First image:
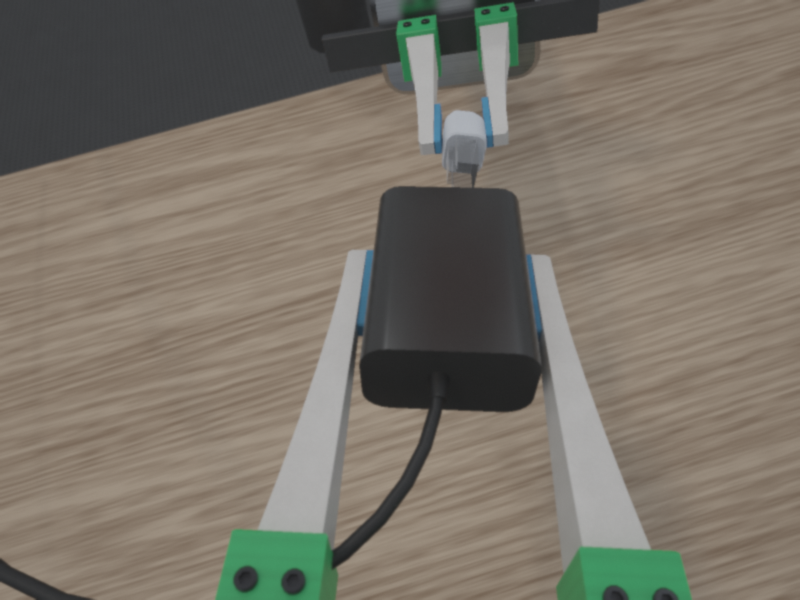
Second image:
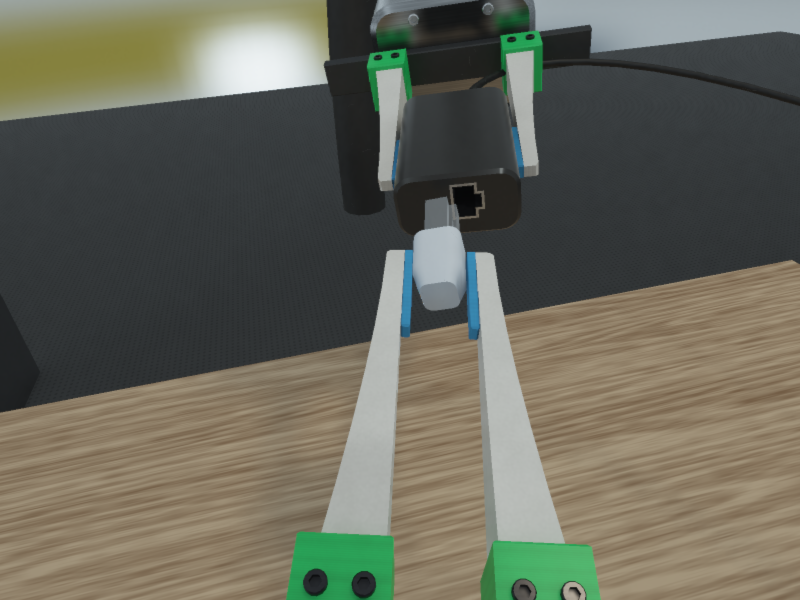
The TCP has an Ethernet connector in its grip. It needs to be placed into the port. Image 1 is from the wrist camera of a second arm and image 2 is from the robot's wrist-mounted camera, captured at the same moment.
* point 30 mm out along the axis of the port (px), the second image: [466, 260]
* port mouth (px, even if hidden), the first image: [440, 212]

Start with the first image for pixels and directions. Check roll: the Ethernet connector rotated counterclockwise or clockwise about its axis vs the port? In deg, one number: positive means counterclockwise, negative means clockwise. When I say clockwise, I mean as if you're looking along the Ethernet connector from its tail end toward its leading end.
6

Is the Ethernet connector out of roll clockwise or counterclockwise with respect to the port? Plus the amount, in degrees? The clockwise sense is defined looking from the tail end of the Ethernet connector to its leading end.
counterclockwise, 6°
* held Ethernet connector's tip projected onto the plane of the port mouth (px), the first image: [466, 201]

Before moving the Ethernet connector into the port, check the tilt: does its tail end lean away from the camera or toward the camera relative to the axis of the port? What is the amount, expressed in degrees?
away, 4°

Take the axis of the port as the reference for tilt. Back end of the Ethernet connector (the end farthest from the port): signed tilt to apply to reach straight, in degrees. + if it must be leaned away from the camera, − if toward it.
-4°
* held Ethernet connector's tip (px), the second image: [439, 212]

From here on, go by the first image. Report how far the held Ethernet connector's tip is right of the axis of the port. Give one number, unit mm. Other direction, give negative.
7.7

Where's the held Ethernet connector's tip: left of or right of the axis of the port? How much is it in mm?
right, 7.7 mm
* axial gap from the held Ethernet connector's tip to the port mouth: 11.2 mm
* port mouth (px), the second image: [464, 201]
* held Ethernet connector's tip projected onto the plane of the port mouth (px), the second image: [440, 192]
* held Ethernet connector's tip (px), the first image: [465, 179]

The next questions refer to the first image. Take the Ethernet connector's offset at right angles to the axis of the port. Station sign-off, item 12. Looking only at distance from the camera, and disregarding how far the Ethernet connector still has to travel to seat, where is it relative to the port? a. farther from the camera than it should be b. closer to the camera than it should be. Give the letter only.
b

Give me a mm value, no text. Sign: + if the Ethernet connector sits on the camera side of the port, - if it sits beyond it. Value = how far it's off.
3.9
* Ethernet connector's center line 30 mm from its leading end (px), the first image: [462, 132]
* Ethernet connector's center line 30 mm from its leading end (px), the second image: [439, 282]
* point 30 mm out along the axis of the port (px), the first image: [440, 156]

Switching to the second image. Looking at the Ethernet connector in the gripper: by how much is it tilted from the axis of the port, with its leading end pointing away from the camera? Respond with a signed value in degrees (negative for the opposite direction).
-4

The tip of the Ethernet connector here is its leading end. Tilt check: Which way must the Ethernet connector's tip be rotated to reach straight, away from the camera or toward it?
The tip must be rotated 4° away from the camera.
